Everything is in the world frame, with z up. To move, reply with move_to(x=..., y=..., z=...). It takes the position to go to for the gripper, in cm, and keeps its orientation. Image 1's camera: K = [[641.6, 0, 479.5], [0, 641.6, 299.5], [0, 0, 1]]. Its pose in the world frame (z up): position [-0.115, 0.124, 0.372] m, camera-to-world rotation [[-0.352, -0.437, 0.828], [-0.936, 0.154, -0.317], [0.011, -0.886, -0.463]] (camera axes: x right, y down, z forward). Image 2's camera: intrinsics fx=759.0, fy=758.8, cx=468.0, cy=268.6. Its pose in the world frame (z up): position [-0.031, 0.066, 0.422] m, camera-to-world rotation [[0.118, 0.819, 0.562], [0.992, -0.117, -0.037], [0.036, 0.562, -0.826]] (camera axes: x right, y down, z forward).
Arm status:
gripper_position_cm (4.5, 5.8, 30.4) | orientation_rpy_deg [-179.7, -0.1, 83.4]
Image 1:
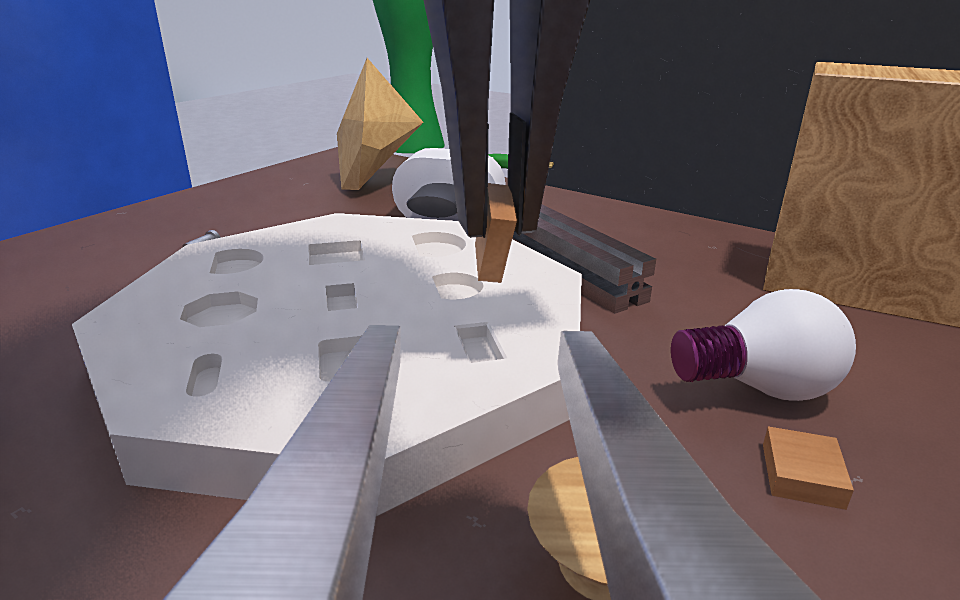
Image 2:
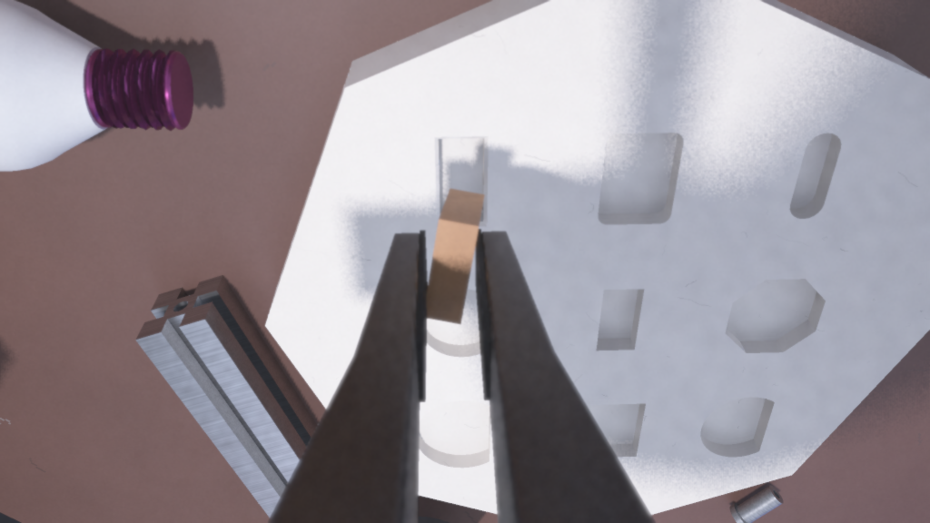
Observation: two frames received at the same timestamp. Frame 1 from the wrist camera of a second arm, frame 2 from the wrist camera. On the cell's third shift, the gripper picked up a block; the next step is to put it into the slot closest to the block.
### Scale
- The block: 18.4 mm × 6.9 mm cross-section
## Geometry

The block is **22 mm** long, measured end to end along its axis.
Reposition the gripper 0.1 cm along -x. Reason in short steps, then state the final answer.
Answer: Now at (4.5, 5.8, 30.4)
Move by (-0.1, 0.0, 0.0)
x: 4.5 - 0.1 = 4.4
y: 5.8 + 0.0 = 5.8
z: 30.4 + 0.0 = 30.4
=> move_to(x=4.4, y=5.8, z=30.4)
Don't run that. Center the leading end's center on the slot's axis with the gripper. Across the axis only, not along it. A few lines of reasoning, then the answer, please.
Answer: Now at (4.5, 5.8, 30.4)
Move by (0.4, 0.1, 0.0)
x: 4.5 + 0.4 = 4.9
y: 5.8 + 0.1 = 5.9
z: 30.4 + 0.0 = 30.4
=> move_to(x=4.9, y=5.9, z=30.4)
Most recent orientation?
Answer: [-179.7, -0.1, 83.4]
